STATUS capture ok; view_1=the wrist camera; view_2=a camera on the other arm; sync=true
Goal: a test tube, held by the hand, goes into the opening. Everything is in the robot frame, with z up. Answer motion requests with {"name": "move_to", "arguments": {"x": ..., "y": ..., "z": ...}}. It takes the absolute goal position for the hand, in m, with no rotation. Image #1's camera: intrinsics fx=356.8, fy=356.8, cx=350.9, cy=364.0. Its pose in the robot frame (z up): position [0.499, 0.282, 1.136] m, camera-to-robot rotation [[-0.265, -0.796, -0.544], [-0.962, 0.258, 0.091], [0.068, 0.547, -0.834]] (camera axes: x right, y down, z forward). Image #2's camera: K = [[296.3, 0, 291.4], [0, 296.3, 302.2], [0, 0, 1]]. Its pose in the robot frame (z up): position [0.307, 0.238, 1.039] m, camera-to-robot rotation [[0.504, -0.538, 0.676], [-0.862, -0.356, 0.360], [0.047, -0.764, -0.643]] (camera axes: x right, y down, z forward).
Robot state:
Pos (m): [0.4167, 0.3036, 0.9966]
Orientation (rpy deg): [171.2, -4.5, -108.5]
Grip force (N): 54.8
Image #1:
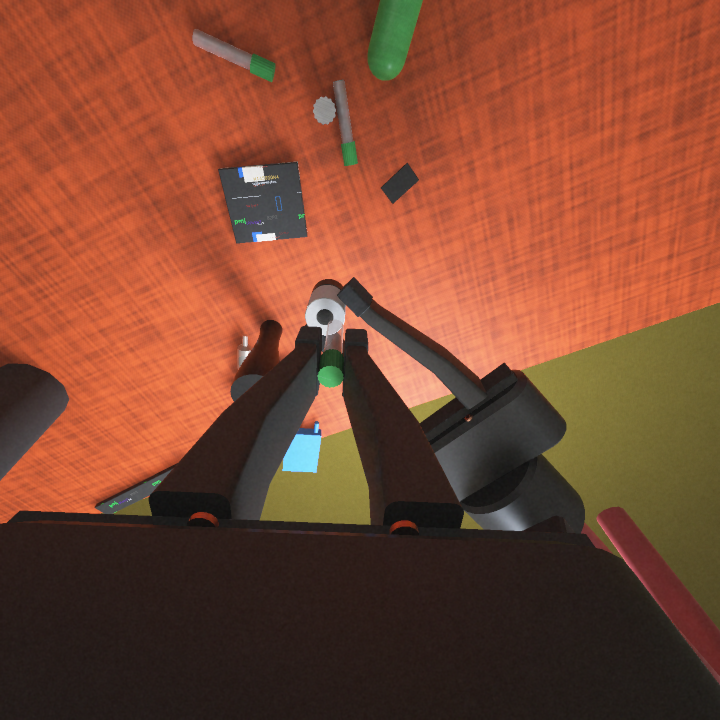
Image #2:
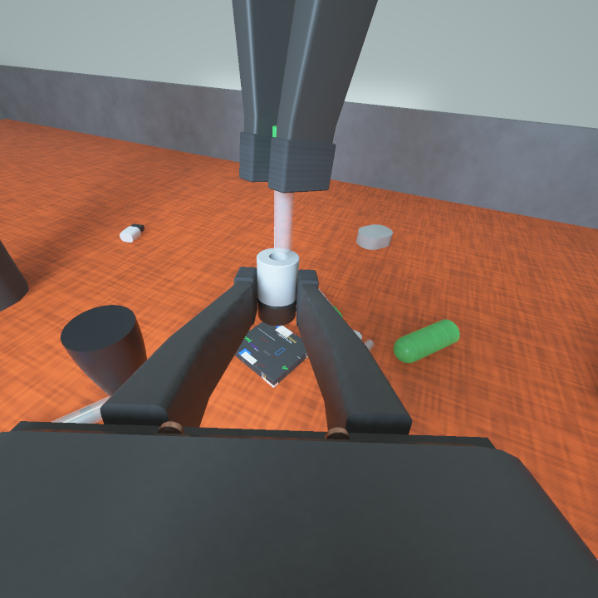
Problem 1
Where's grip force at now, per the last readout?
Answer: 54.8 N

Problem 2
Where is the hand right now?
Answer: [0.4167, 0.3036, 0.9966]

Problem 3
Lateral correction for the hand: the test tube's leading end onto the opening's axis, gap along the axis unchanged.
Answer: {"name": "move_to", "arguments": {"x": 0.4207, "y": 0.3087, "z": 0.9960}}
